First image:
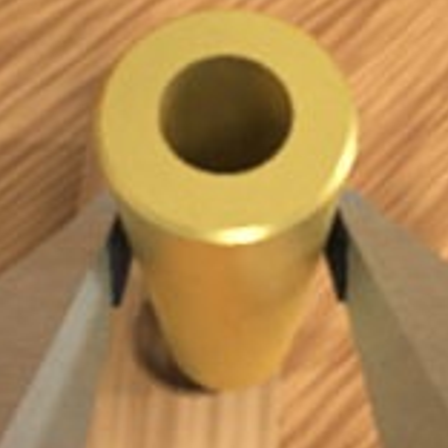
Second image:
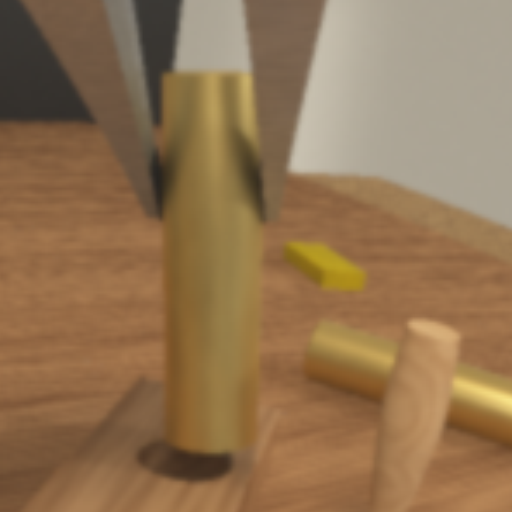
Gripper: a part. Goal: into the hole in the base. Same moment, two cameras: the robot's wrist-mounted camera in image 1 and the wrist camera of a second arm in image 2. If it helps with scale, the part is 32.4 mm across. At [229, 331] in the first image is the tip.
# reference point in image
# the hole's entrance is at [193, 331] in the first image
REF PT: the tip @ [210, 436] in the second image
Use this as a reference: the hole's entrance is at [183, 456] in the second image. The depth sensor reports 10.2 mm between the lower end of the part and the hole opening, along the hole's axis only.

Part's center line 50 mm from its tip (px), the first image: [228, 279]
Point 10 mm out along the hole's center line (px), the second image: [187, 431]
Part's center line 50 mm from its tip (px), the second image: [212, 294]
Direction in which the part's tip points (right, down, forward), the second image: [0.01, 0.94, 0.34]
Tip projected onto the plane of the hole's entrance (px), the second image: [206, 462]
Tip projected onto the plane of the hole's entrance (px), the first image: [224, 335]

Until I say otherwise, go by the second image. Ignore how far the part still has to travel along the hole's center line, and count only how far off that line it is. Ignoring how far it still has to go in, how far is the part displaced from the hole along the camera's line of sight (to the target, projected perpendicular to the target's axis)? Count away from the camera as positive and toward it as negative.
-1.8 mm

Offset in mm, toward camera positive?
1.8 mm

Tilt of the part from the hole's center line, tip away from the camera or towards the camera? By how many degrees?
Towards, 7°

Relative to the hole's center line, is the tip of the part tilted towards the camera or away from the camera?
Towards

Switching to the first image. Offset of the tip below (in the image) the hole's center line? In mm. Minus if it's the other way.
0.9
